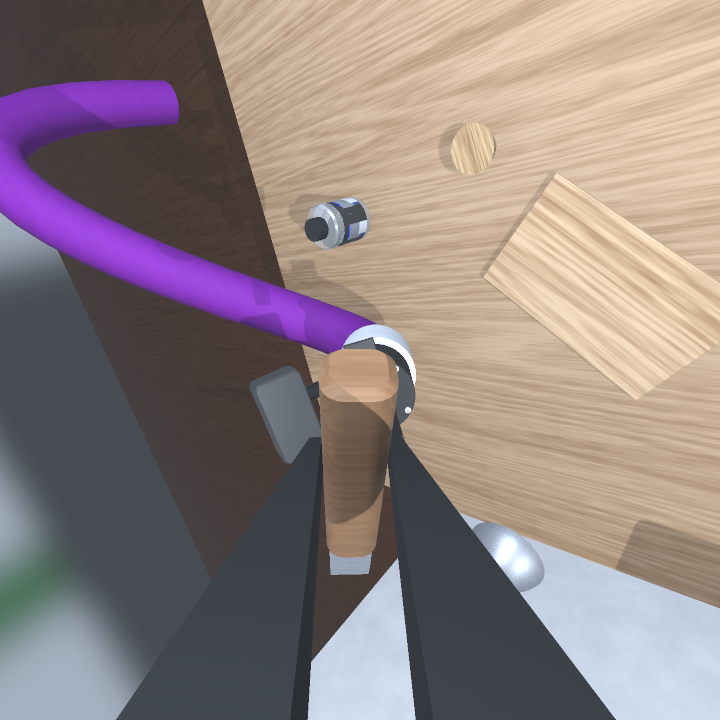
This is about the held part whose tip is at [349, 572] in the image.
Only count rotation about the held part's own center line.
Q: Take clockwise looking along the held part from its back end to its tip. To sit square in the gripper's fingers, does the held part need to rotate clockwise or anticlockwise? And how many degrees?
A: 0.2 degrees clockwise
